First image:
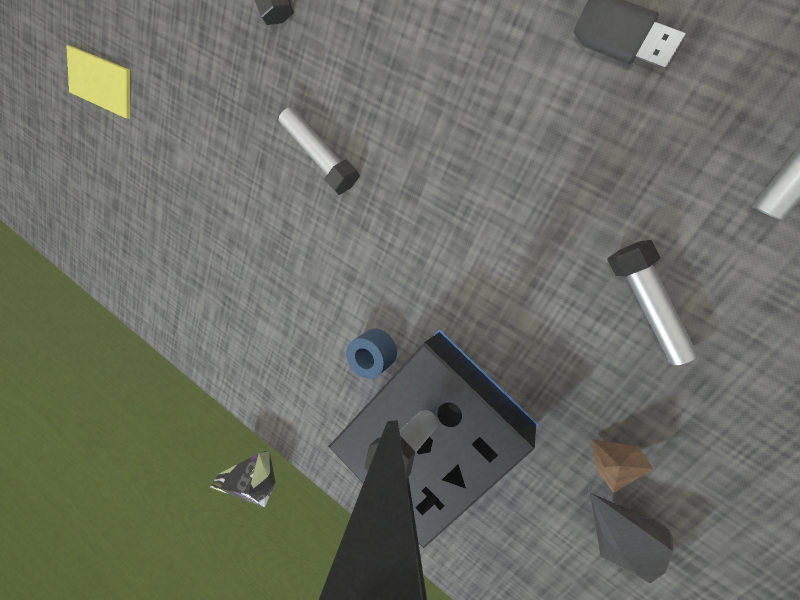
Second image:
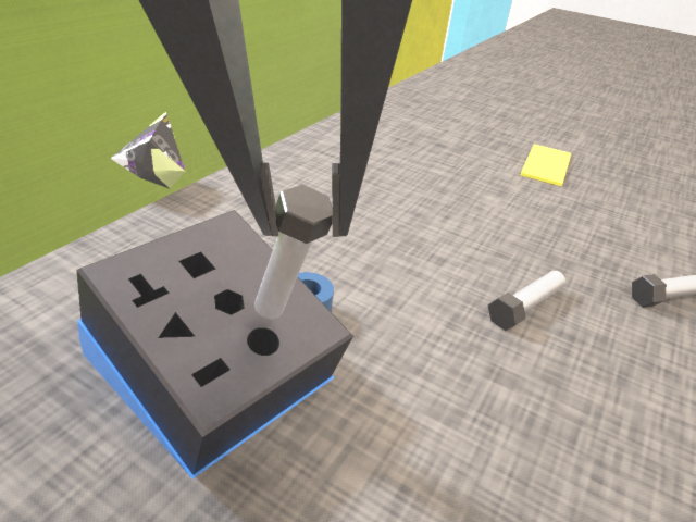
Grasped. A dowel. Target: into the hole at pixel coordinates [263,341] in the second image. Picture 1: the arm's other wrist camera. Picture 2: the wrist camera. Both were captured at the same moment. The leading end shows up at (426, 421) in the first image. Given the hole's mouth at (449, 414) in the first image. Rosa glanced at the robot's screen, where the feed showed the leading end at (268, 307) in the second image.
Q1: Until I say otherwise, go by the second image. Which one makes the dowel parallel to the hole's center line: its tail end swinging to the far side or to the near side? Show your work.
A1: If it were straight, the dowel would be seen about 38° from end-on
It's seen about 40° from end-on
Its tail end leans 40 - 38 = 2° to the far side, so its leading end points to the near side
So: Near side
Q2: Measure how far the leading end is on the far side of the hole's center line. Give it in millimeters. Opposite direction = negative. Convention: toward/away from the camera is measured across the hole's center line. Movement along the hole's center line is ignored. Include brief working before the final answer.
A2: The second image: leading end at (268, 307), hole at (263, 341)
The first image: leading end at (426, 421), hole at (449, 414)
Let g be the gap along the axis, d the offset away from the second image's camera, and s the offset to the right in the second image
s ≈ -2.1 mm
In the second image it looks 12.4 mm out along the axis: 0.57 g + 0.82 d + 0.01 s = 12.4
In the first image it looks -7.5 mm across the axis (right is positive): -0.91 d - 0.42 s = -7.5
Solving: g = 8.5 mm, d = 9.2 mm
So: 9.2
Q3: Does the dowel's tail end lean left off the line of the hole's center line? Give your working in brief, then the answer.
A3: Leading end at (268, 307)
50 mm back along its center line: (305, 210)
If it were straight, that would be at (299, 212)
The difference has a component of 4.6 px right
At about 3.26 px/mm, that's 4.6 / 3.26 = 1.4 mm
Its tail end leans asin(1.4 / 50) = 2° that way, so its leading end points left
So: No
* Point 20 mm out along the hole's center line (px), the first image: (440, 429)
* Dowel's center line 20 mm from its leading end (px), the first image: (413, 435)
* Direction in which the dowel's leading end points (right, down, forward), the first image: [0.34, -0.05, 0.94]
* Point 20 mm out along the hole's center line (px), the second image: (274, 310)
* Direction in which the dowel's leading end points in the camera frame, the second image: [-0.33, 0.65, 0.68]
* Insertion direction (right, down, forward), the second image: [-0.30, 0.64, 0.71]
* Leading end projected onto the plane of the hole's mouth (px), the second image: (264, 320)
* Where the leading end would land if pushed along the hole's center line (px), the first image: (430, 415)
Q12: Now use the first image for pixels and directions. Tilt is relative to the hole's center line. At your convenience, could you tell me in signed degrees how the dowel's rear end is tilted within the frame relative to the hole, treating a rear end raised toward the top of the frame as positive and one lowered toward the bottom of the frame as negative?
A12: +2°
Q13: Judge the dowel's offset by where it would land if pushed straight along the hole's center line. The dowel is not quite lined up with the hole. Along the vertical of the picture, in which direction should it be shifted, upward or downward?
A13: Upward
